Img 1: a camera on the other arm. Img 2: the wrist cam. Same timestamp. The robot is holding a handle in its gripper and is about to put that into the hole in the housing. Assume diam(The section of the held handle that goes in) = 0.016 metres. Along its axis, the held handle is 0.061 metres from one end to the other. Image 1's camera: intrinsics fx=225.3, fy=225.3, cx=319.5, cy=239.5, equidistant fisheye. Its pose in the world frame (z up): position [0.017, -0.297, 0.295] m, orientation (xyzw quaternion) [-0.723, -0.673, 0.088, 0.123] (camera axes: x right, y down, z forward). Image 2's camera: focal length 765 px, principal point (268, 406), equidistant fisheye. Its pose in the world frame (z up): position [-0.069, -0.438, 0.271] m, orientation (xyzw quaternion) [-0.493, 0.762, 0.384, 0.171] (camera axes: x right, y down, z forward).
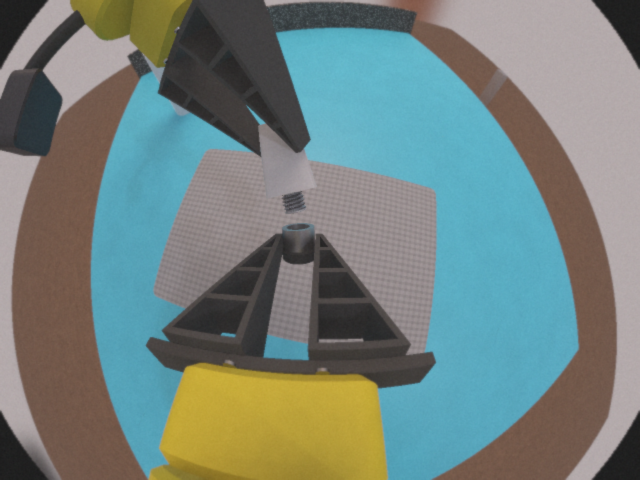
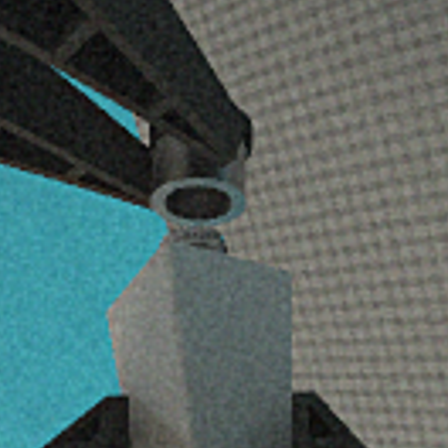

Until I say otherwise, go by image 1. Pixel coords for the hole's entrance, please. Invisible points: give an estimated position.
(298, 226)
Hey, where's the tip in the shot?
(295, 211)
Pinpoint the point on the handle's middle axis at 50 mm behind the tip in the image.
(280, 140)
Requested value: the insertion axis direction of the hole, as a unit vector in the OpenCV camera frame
[0.04, 0.95, 0.30]
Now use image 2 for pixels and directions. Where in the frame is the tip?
(192, 242)
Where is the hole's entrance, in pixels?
(198, 203)
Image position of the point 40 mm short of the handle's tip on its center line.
(206, 400)
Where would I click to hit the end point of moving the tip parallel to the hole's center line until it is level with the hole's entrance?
(193, 200)
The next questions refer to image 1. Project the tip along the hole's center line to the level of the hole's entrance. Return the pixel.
(297, 227)
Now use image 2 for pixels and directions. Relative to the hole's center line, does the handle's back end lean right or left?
right
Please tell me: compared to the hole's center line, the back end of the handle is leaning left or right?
right
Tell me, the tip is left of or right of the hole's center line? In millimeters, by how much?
left, 1.1 mm
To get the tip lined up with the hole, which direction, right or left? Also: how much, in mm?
right, 1.1 mm
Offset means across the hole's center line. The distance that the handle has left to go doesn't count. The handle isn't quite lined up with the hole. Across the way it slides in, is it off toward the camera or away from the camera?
toward
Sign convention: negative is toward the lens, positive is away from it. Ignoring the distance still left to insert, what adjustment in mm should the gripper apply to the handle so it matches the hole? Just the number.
1.6
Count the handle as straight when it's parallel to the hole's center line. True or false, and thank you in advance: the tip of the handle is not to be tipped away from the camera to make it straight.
True
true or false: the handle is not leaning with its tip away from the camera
false
